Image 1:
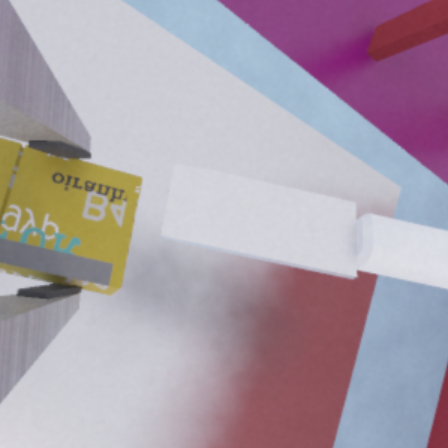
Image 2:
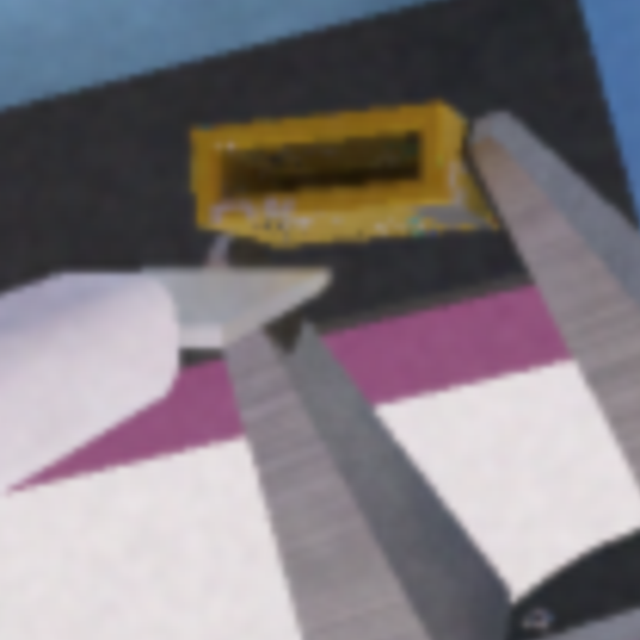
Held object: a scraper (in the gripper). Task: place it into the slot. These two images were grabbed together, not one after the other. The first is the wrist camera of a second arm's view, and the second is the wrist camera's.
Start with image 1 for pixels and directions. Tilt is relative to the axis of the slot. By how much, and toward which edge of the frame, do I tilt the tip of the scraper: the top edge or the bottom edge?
2° toward the top edge

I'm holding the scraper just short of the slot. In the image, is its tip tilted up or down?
Down

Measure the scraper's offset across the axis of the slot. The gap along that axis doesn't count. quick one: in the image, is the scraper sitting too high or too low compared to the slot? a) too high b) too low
a

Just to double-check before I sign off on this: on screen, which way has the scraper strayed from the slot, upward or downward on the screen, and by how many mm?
Upward, 13.1 mm

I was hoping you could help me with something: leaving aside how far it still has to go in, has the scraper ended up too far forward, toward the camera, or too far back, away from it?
forward

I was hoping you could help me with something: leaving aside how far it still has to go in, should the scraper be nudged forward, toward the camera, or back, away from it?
back

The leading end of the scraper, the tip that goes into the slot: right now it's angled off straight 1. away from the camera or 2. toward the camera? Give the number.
1

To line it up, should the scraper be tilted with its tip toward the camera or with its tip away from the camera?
Tilt it 10° with its tip toward the camera.
